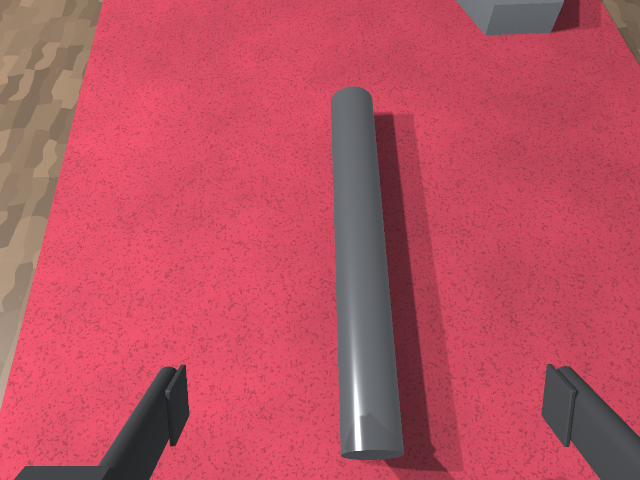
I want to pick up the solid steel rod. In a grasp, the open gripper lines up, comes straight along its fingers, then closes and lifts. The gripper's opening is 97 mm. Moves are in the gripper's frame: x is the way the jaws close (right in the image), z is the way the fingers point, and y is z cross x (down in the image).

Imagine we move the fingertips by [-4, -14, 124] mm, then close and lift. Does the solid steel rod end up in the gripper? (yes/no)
yes
